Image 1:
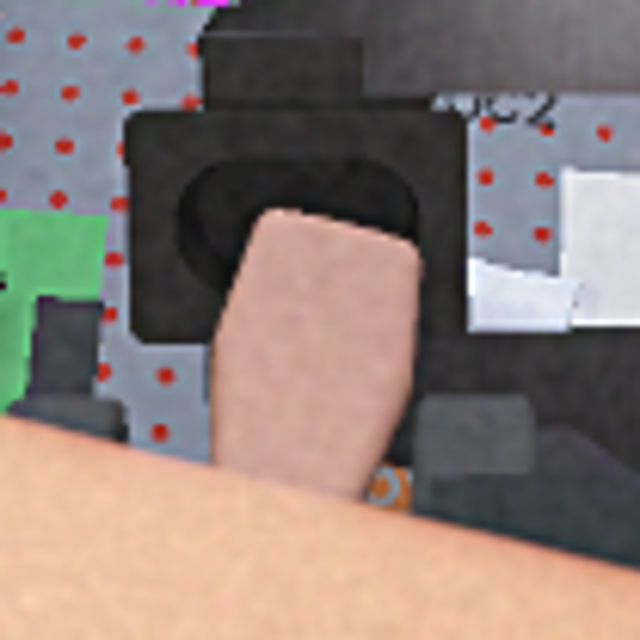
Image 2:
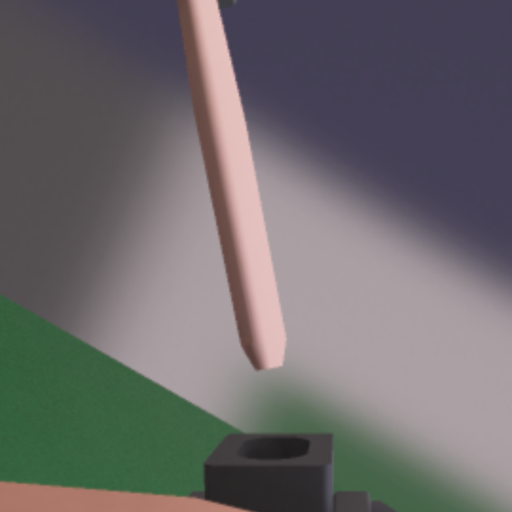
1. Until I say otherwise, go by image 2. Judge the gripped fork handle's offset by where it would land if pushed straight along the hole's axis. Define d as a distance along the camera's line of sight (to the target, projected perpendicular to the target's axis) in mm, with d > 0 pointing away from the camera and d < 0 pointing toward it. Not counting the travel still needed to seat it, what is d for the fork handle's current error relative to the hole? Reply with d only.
-3.4
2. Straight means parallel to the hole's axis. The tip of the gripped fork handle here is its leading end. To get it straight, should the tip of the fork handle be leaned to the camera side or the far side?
Lean it 4° to the far side.
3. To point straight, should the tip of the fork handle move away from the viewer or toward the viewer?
away
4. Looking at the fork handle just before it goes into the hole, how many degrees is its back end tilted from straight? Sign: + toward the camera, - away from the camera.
-4°
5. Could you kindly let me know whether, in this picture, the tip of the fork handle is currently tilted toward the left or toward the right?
The tip is tilted toward the right.
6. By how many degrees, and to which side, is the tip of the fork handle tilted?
10° to the right
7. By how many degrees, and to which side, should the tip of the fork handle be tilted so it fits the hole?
10° to the left
